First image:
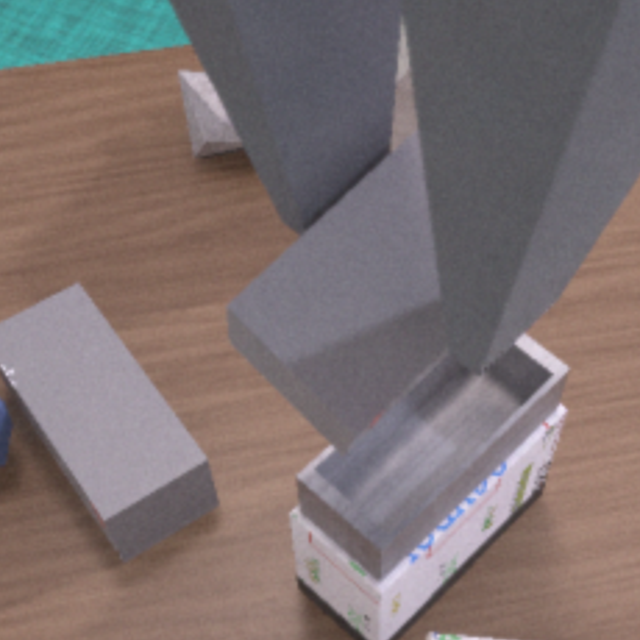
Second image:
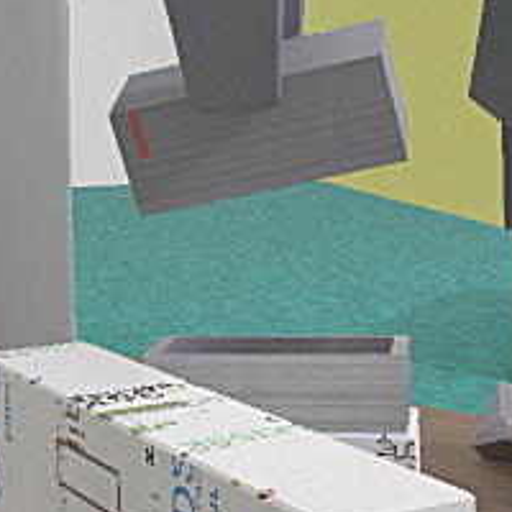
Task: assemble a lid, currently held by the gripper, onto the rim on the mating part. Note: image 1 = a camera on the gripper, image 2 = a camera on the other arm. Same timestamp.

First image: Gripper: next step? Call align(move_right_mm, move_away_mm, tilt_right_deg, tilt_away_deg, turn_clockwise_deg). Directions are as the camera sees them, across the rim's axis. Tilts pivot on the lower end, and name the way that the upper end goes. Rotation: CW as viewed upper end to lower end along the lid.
align(6.2, -4.2, -7, 20, 0)
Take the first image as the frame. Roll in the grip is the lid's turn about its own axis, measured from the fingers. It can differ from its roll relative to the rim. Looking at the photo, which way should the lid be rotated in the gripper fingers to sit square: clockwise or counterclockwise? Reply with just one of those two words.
counterclockwise
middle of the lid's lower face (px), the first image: (412, 279)
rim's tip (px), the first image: (437, 420)
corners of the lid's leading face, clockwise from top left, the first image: (229, 343), (477, 110), (584, 219), (343, 457)
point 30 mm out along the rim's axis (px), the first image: (448, 323)
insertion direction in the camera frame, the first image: [-0.04, 0.46, 0.89]
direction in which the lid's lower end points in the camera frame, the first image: [-0.14, 0.11, 0.98]
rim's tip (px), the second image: (279, 345)
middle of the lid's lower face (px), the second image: (277, 166)
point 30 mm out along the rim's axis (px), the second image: (275, 192)
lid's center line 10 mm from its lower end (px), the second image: (264, 120)
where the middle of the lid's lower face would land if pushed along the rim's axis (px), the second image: (281, 338)
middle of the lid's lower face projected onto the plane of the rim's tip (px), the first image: (404, 396)
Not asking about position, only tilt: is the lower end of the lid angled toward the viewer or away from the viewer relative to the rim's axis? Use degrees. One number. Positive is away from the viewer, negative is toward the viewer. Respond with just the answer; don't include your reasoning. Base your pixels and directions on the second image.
+17
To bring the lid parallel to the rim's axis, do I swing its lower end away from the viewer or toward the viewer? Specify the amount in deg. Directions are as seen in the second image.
toward, 17°
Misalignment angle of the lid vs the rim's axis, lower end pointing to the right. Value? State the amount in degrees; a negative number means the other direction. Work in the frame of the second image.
+13
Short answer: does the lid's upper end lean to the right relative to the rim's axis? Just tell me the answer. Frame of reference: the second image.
no
